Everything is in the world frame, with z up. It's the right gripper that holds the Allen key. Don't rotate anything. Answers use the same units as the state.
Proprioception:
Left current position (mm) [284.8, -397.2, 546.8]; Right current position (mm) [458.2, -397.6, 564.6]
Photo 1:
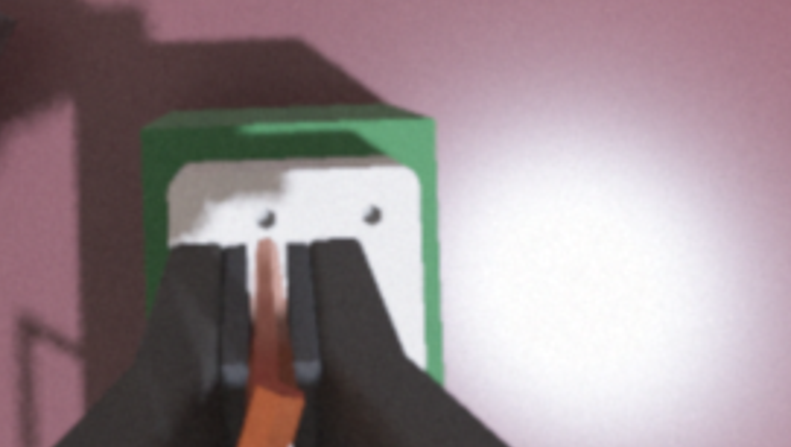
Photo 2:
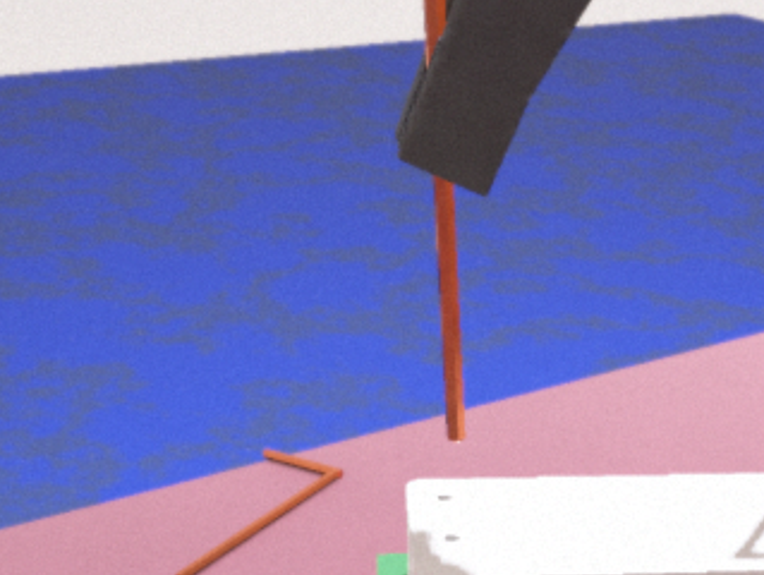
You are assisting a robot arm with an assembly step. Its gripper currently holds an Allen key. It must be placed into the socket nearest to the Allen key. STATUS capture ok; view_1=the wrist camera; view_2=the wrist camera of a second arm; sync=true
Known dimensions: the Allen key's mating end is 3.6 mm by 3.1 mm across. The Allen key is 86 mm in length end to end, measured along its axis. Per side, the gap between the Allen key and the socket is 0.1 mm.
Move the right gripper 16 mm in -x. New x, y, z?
[442.2, -397.6, 564.6]
